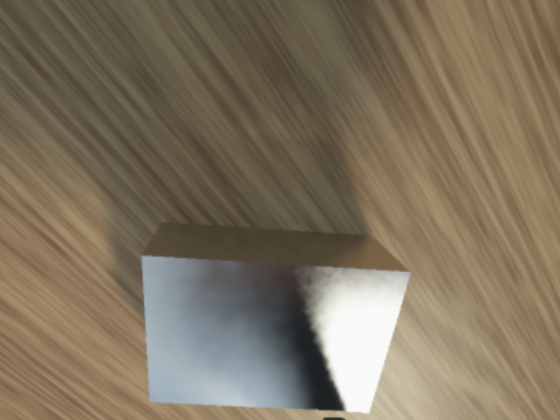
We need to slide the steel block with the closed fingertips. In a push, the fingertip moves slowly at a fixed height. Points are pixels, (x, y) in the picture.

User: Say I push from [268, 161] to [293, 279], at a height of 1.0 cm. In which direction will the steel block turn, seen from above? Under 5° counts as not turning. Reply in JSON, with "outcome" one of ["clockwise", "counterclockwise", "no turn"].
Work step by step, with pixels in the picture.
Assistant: In the picture, it goes mostly down.
The center of mass is at [264, 316]. Projected to the push's height, it's at [263, 310].
The push's line passes right of the center of mass.
Pushing down, right of the center of mass, turns it clockwise.
Answer: {"outcome": "clockwise"}
